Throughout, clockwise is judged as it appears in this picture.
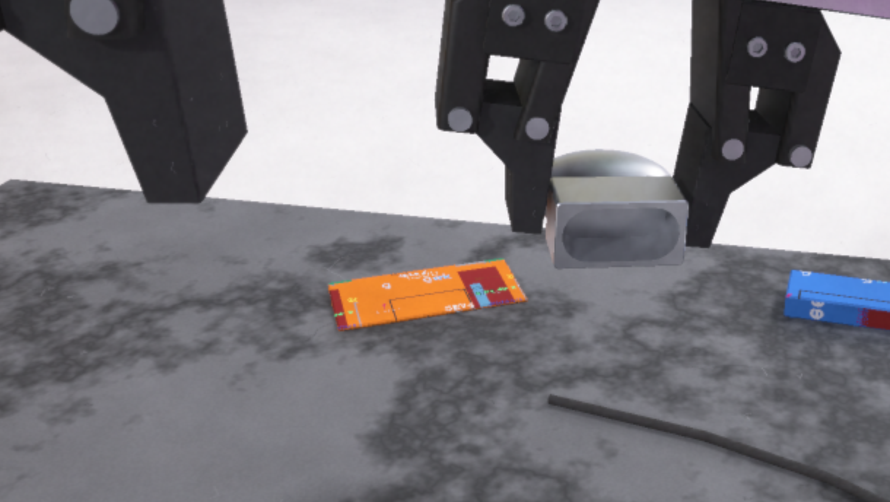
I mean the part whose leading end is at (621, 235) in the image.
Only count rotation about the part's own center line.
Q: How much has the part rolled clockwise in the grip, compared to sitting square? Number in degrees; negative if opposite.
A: -7

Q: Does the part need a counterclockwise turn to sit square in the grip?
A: No
